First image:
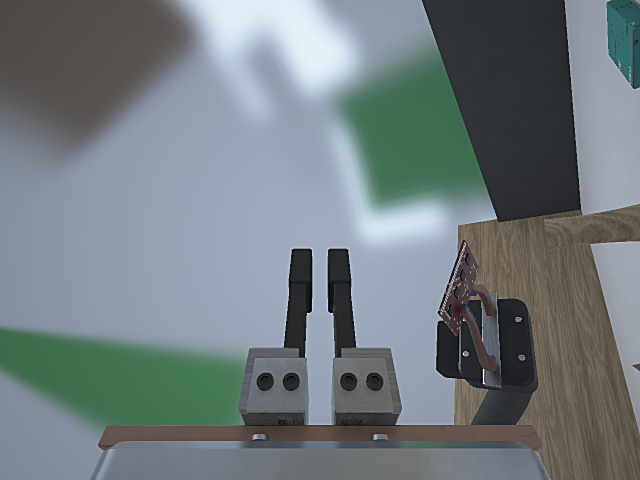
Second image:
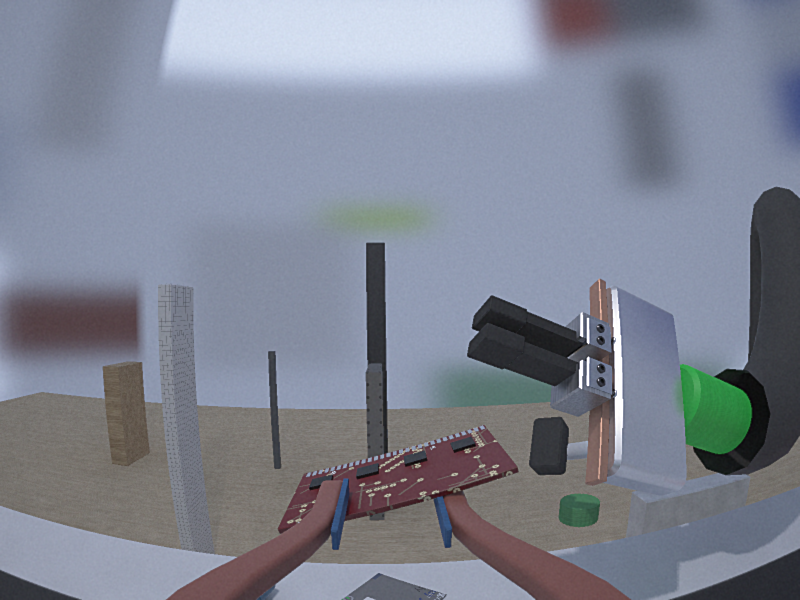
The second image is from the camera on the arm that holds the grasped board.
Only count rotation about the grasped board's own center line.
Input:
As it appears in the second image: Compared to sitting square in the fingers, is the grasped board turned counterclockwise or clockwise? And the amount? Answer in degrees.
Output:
Counterclockwise, 15°
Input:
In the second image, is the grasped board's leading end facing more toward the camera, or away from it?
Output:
Away
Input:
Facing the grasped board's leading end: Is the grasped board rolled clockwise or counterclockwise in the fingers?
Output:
Clockwise
